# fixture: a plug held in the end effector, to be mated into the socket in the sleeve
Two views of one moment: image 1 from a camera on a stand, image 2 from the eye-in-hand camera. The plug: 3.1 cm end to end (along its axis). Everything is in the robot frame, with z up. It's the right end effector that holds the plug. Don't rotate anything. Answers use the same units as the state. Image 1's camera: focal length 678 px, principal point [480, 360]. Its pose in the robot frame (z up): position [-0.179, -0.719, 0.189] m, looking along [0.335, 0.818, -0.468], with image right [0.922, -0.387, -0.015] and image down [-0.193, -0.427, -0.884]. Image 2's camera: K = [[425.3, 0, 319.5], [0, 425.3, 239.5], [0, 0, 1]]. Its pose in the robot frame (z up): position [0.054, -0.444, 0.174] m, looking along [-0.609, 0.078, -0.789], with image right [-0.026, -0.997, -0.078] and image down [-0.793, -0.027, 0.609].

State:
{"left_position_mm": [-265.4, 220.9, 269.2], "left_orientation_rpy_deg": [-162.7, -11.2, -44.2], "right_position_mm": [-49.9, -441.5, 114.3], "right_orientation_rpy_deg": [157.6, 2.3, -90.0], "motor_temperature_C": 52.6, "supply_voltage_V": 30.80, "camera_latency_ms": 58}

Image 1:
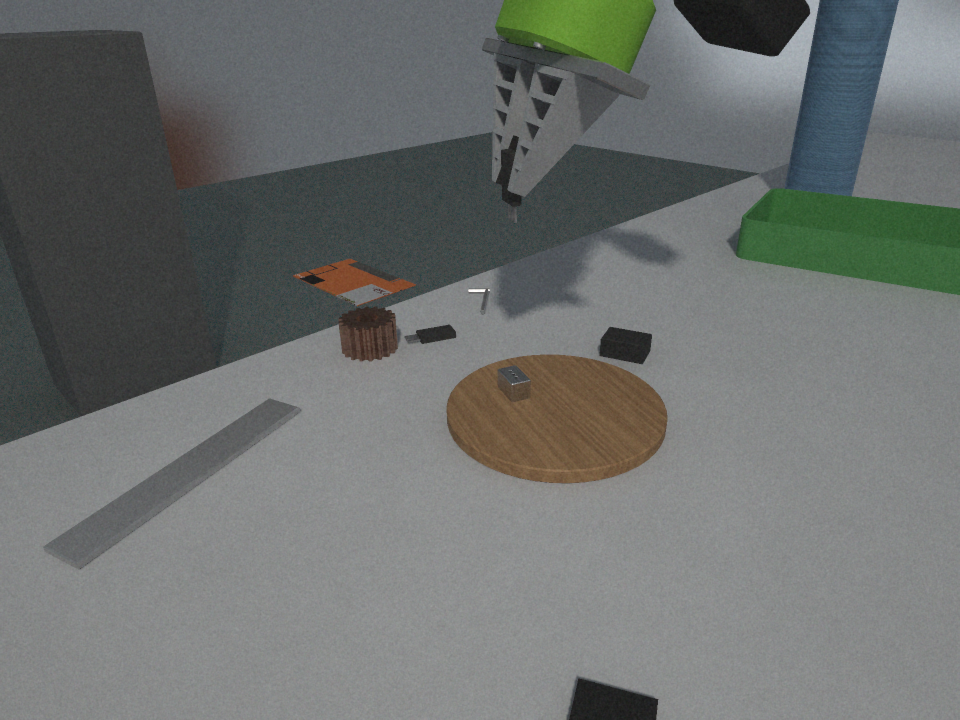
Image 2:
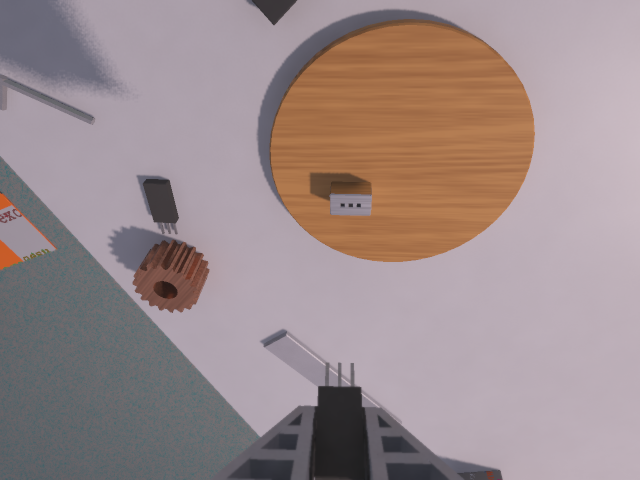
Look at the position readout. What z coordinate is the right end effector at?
114.3
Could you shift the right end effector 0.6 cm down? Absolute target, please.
[-49.9, -441.5, 108.3]
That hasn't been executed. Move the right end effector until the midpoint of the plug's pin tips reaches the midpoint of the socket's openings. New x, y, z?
[-48.7, -442.8, 33.3]
